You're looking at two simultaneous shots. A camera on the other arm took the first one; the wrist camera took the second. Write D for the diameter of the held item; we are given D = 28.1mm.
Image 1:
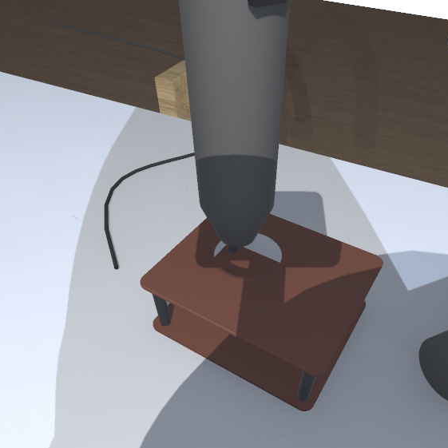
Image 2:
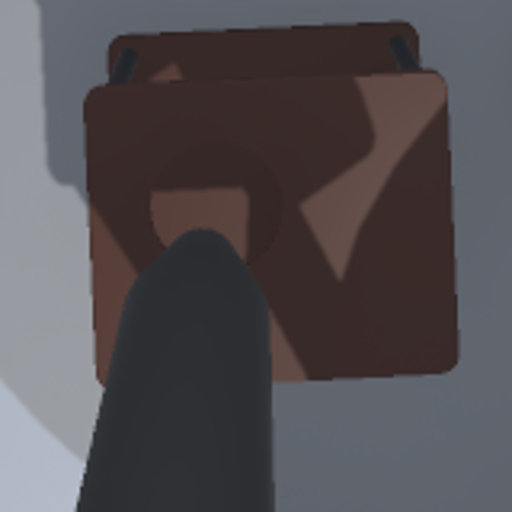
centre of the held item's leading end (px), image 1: (237, 235)
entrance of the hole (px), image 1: (248, 251)
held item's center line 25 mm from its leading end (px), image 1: (236, 181)
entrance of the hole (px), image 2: (216, 210)
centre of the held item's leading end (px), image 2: (202, 262)
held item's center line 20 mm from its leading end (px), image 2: (194, 337)
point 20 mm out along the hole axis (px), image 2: (212, 272)
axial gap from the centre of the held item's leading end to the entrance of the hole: 10.9 mm
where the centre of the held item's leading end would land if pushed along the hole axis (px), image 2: (205, 229)
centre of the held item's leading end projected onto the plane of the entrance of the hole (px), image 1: (237, 254)
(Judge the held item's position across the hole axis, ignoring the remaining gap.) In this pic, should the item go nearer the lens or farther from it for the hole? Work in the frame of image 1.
Farther
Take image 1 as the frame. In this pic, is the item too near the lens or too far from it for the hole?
Too near
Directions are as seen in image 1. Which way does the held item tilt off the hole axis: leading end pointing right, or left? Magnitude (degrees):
0 deg
